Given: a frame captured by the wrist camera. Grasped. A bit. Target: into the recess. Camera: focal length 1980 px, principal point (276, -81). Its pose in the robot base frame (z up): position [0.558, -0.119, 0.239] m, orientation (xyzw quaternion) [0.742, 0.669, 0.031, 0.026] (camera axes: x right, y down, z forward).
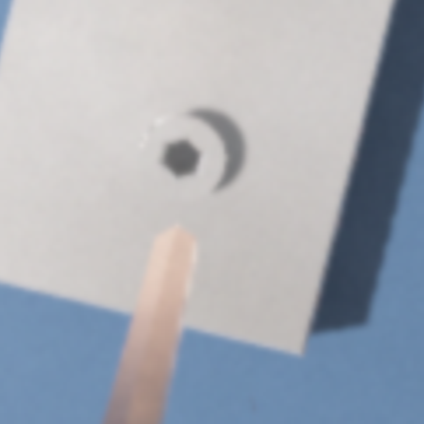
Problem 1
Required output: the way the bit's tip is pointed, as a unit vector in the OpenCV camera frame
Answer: [0.01, -0.08, 1.00]
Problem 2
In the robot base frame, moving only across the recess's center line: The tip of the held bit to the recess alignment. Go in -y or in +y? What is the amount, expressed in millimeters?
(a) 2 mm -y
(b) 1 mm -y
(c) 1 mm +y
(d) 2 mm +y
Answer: b
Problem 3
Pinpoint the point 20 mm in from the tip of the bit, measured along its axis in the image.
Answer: (160, 315)
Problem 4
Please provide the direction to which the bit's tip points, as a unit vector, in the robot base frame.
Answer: [0.00, 0.02, -1.00]
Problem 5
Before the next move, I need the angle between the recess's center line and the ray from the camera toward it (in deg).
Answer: 12
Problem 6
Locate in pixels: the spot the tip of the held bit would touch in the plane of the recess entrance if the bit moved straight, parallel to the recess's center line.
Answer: (189, 163)
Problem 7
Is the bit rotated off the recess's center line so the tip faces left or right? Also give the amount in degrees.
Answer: 1° right
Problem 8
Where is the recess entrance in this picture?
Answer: (182, 159)
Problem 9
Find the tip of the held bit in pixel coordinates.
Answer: (176, 247)
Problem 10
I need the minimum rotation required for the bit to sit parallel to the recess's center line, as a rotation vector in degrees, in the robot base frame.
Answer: [-1, 0, 0]
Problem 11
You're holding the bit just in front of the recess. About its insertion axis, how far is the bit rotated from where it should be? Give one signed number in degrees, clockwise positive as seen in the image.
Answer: -13°
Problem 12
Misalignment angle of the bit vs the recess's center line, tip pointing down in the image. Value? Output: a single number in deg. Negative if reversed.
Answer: 0
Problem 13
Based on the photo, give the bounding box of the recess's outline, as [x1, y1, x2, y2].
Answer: [163, 140, 201, 178]
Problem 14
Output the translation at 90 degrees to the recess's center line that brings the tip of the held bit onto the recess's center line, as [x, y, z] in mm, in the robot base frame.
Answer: [-0.5, -0.7, 0.0]
